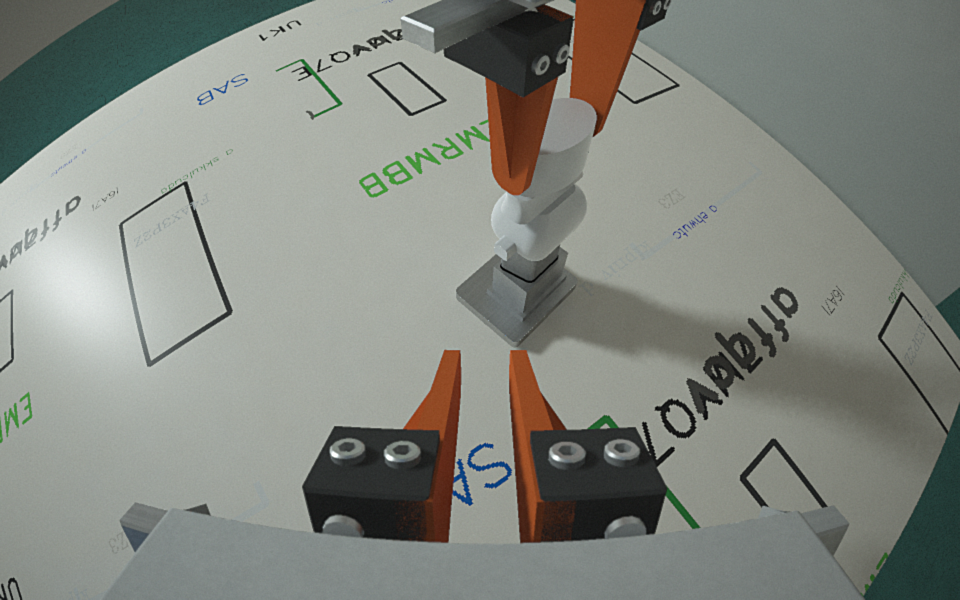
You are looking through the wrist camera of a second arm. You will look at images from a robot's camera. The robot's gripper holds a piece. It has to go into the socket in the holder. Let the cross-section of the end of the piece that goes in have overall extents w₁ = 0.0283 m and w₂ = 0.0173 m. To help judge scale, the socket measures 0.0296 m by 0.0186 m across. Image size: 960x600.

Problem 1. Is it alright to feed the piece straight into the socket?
Yes. It's lined up and straight, so slide it straight in.
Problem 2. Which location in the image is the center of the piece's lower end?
(531, 259)
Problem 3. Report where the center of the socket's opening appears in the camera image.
(531, 259)
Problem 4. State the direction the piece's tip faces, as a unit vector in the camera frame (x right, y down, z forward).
[-0.01, 0.49, 0.87]
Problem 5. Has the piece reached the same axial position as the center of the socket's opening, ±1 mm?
Yes
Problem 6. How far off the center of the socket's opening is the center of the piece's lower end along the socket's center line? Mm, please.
0.2 mm
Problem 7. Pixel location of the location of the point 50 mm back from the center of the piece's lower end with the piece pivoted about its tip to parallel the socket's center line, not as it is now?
(543, 190)
